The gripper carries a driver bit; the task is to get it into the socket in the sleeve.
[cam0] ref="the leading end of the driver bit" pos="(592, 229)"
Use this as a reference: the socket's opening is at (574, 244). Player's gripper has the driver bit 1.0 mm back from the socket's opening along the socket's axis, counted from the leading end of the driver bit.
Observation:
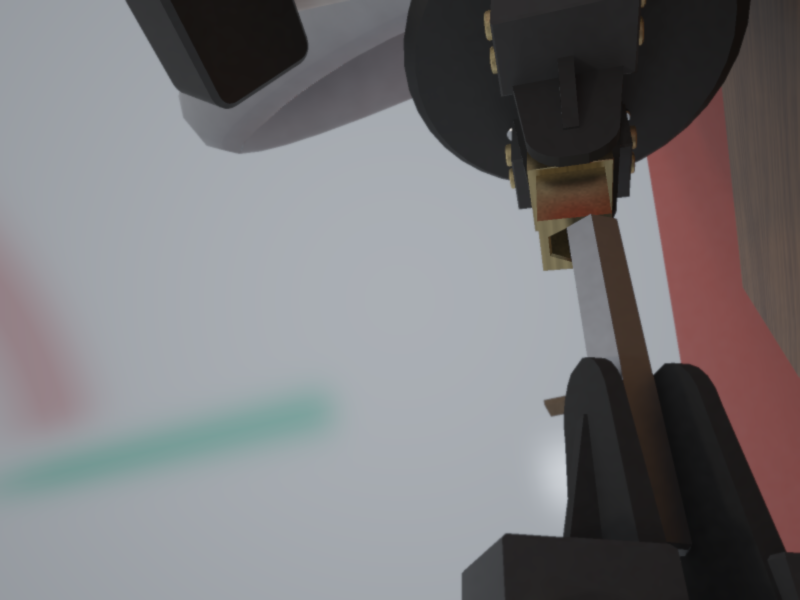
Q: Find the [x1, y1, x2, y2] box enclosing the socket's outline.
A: [550, 226, 599, 260]
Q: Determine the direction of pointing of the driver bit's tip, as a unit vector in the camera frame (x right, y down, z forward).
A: [0.06, -0.83, 0.55]
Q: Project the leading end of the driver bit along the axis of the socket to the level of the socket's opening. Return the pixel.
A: (591, 225)
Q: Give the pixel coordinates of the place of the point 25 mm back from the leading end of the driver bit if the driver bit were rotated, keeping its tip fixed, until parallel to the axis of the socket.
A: (605, 348)
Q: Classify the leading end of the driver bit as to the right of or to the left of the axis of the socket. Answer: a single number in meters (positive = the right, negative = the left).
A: 0.0032
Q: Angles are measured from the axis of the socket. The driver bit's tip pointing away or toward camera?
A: toward
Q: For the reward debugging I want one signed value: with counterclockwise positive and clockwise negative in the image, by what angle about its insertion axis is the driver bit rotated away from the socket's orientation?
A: 3°
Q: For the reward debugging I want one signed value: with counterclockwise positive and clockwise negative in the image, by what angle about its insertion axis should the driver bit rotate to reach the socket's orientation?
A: -3°
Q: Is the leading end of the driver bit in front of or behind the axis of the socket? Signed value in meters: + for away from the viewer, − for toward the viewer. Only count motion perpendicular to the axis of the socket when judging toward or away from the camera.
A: -0.0045
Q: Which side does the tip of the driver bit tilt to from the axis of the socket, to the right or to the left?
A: Left
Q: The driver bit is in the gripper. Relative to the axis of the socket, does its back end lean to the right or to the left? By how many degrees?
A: Right, 3°
